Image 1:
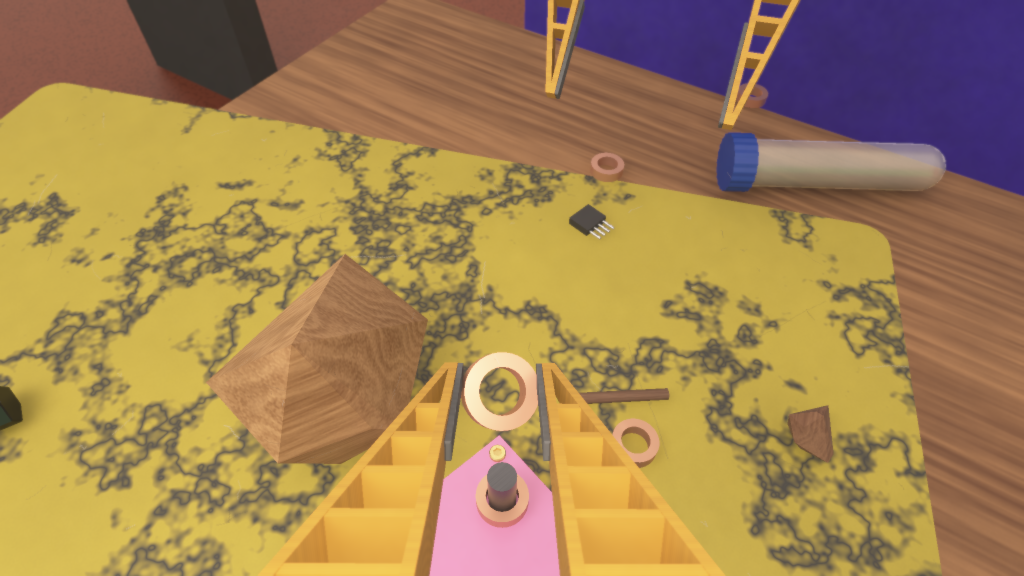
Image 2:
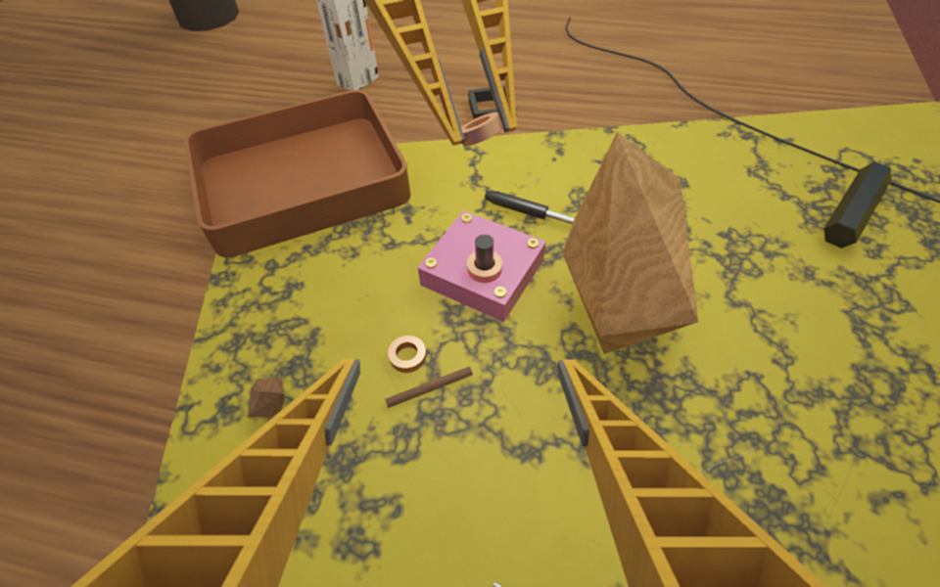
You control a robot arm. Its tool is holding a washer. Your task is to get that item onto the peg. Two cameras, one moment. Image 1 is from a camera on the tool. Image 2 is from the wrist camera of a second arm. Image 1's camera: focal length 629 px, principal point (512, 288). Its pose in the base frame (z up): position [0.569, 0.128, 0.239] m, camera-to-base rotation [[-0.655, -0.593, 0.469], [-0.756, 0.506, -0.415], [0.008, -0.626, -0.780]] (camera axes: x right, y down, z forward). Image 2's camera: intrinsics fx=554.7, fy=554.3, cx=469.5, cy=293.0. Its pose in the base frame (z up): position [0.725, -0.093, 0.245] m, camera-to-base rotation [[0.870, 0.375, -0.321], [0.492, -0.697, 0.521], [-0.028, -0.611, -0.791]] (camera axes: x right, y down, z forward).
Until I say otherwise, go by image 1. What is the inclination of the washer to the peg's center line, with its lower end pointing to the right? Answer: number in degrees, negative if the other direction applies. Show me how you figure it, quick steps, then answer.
Lower end at (497, 391)
10 mm back along its center line: (506, 391)
If it were straight, that would be at (496, 370)
The difference has a component of 9.5 px to the right
At about 4.23 px/mm, that's 9.5 / 4.23 = 2.2 mm
Its tail end leans asin(2.2 / 10) = 13° that way, so its lower end points to the left
Final answer: -13
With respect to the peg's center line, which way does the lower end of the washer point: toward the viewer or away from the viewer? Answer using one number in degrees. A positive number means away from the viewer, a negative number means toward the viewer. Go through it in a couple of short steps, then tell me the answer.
Lower end at (497, 391)
10 mm back along its center line: (506, 391)
If it were straight, that would be at (496, 370)
The difference has a component of 17.7 px toward the viewer
At about 3.69 px/mm, that's 17.7 / 3.69 = 4.8 mm
Its tail end leans asin(4.8 / 10) = 29° that way, so its lower end points away from the viewer
Final answer: 29
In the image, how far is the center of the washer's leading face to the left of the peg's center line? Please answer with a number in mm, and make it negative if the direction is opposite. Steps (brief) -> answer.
Lower end at (497, 391), peg at (502, 476)
Gap along the axis ≈ 61.5 mm
Pushed straight on, it lands at (499, 485)
Its miss has a component of 3.1 px to the left
Scale that way ≈ 3.05 px/mm
Offset = 3.1 / 3.05 = 1.0 mm
Final answer: 1.0
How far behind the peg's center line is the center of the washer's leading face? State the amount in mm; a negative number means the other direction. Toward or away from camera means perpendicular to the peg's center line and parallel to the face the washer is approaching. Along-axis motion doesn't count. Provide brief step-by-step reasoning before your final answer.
Image 1: lower end at (497, 391), peg at (502, 476)
Image 2: lower end at (482, 136), peg at (484, 241)
Let g be the gap along the axis, d the offset away from image 1's camera, and s the offset to the right in image 1
s ≈ -1.0 mm
In image 1 it looks 20.5 mm out along the axis: 0.38 g + 0.93 d + 0.01 s = 20.5
In image 2 it looks 44.2 mm out along the axis: 0.68 g - 0.68 d - 0.27 s = 44.2
Solving: g = 61.5 mm, d = -3.1 mm
Final answer: -3.1
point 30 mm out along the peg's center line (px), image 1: (501, 436)
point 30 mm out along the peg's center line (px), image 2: (483, 196)
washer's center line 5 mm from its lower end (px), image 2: (478, 125)
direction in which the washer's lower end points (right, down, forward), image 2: [0.40, 0.80, 0.44]
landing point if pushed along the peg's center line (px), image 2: (484, 236)
